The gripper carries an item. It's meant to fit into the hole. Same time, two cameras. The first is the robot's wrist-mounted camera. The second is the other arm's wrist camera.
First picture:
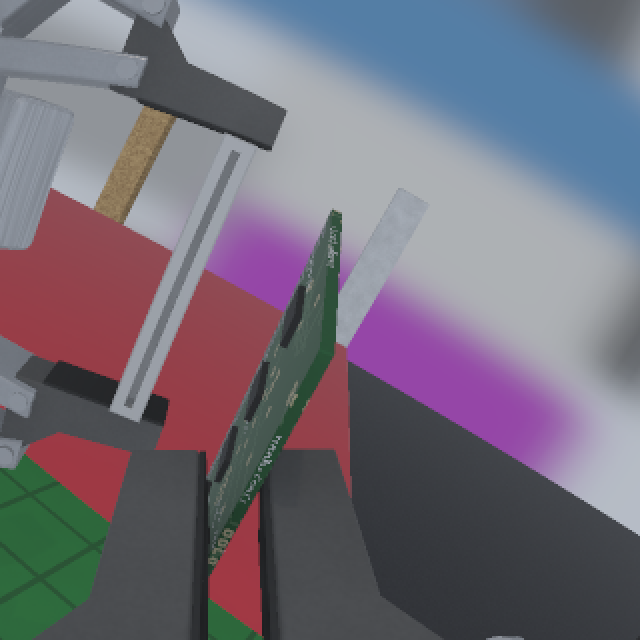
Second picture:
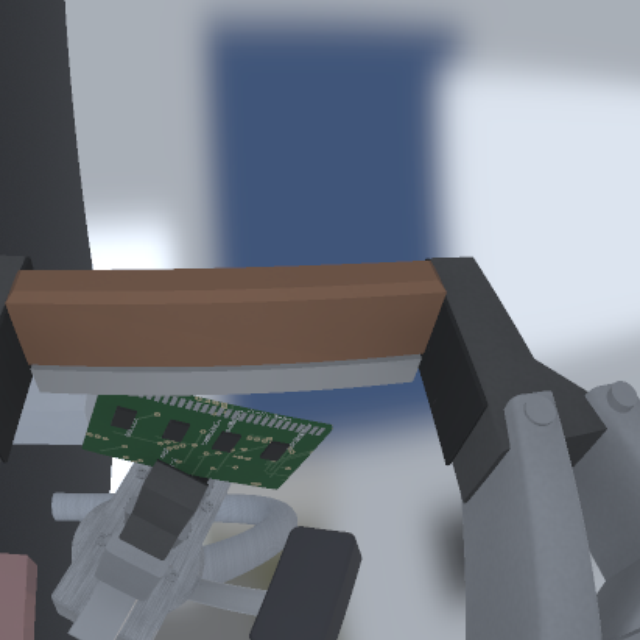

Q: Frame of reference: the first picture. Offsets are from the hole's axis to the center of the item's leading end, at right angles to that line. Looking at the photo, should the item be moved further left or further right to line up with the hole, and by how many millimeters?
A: Further left, 16.6 mm

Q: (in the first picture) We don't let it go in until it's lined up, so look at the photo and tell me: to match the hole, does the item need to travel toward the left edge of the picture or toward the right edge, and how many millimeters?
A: Toward the left edge, 16.6 mm

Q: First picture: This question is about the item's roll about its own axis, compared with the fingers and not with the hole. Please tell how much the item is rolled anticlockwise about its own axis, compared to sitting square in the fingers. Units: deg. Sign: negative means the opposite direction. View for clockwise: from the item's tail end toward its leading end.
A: -19

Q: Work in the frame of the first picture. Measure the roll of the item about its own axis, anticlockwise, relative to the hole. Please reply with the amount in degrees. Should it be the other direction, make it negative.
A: 3

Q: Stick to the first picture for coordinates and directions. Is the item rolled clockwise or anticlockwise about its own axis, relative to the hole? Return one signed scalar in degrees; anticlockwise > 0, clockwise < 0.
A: 3

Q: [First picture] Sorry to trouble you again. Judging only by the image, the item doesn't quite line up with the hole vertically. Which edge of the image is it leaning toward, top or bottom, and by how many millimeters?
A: Bottom, 7.1 mm

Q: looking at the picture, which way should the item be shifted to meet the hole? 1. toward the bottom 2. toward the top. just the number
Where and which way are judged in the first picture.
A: 2

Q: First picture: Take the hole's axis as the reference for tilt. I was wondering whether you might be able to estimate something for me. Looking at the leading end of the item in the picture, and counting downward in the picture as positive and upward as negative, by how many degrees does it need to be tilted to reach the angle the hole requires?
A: +18°

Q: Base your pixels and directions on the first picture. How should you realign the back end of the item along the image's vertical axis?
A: Tilt it up

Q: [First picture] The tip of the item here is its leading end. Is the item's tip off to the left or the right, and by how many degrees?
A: The right, 9°
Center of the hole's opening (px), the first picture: (178, 284)
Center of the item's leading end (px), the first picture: (263, 366)
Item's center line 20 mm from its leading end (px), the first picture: (246, 446)
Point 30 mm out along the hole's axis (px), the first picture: (165, 318)
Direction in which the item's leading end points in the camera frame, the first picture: [0.15, -0.61, 0.77]
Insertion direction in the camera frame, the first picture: [-0.01, -0.35, 0.94]
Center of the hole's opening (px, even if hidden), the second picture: (227, 378)
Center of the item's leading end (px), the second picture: (224, 404)
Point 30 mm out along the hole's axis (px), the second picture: (226, 459)
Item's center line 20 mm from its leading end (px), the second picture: (199, 444)
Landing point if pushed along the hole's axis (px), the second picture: (224, 307)
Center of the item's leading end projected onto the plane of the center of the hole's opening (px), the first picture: (256, 316)

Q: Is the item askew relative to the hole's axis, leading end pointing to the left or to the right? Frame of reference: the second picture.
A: Right
